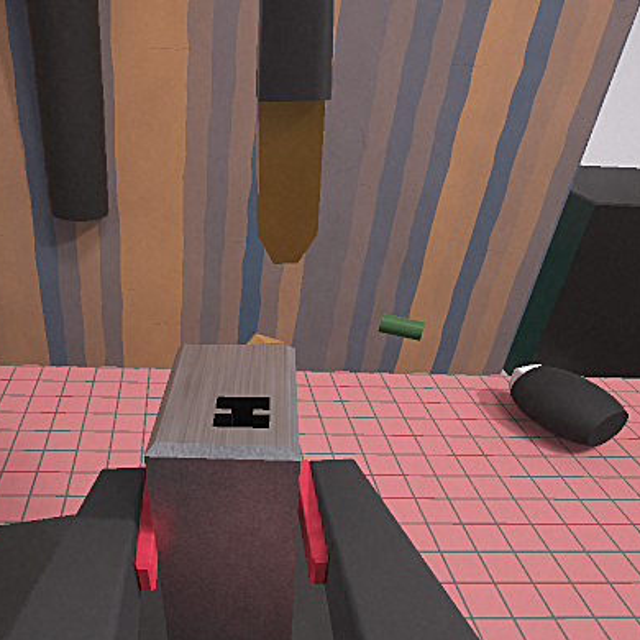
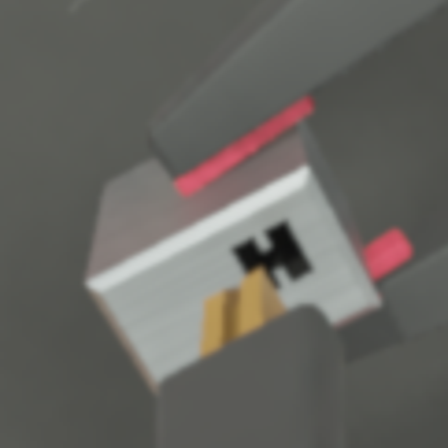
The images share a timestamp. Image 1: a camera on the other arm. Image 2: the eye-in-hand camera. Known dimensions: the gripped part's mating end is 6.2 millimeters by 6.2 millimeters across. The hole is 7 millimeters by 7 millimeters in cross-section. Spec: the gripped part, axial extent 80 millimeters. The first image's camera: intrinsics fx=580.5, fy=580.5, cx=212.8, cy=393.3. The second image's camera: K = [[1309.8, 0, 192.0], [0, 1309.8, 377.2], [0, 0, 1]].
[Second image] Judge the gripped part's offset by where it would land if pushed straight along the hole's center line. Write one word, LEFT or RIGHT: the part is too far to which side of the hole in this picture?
LEFT
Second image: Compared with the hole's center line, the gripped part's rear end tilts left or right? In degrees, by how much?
2° left
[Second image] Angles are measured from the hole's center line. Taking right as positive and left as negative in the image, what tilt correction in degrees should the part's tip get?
-2°
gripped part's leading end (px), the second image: (249, 295)
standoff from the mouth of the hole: 20 mm
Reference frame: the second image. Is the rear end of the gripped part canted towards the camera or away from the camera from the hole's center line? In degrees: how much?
1° away
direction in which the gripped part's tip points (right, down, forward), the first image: [0.03, 0.87, 0.49]
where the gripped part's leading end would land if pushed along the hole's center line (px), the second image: (243, 227)
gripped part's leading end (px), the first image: (284, 260)
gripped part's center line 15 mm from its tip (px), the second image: (249, 364)
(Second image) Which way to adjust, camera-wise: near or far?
Far.
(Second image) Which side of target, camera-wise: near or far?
Near.
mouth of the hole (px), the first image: (242, 411)
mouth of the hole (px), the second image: (272, 259)
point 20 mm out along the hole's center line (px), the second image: (283, 332)
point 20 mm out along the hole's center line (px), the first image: (239, 261)
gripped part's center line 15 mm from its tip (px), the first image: (289, 110)
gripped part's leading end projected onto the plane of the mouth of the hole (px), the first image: (280, 407)
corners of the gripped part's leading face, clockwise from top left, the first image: (272, 257), (295, 256), (297, 263), (273, 263)
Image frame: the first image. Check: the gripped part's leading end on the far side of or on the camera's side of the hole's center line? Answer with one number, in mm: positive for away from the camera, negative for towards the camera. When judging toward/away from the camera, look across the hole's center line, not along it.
+1
